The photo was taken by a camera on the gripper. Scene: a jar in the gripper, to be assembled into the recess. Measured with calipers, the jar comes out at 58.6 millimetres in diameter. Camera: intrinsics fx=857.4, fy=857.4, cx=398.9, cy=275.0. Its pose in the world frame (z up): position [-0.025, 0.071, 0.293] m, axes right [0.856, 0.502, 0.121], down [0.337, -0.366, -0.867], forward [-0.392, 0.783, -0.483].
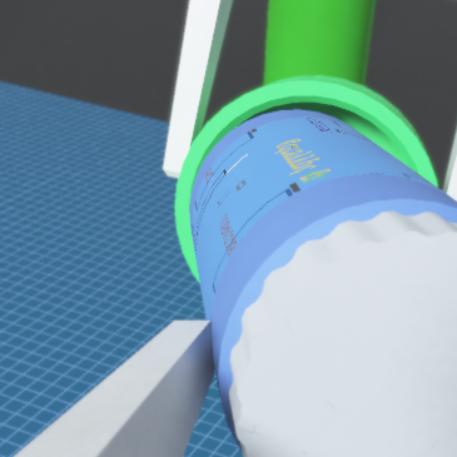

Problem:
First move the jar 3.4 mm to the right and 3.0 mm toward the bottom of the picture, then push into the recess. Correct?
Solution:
Not yet. Tilt the jar's back end 14.3° to the left and 3.0° toward the top of the picture, pivoting on its leading end. Then make that move, and guide it straight in.
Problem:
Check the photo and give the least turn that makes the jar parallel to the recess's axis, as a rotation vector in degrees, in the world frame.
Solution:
[1, -4, -14]
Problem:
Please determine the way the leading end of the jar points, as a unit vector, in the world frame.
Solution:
[-0.69, 0.69, -0.20]
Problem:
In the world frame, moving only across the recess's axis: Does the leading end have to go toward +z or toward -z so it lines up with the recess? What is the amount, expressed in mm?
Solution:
-z, 2.5 mm
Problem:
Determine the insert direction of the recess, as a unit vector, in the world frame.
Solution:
[-0.49, 0.84, -0.23]
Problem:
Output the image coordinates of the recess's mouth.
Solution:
x=308, y=216
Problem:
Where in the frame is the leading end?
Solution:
x=294, y=211
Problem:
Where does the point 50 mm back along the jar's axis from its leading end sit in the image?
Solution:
x=327, y=263
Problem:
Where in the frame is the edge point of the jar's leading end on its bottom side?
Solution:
x=296, y=300
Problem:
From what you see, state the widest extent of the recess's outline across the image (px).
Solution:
225 px
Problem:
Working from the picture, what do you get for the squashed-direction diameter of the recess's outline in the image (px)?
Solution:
217 px
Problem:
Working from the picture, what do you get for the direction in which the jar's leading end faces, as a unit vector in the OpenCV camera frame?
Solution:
[-0.27, -0.31, 0.91]
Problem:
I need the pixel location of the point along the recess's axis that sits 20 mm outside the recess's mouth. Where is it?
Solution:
x=302, y=231
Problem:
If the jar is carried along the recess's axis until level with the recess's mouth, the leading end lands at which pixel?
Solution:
x=296, y=206
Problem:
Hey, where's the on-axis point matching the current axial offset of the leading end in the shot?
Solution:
x=306, y=221
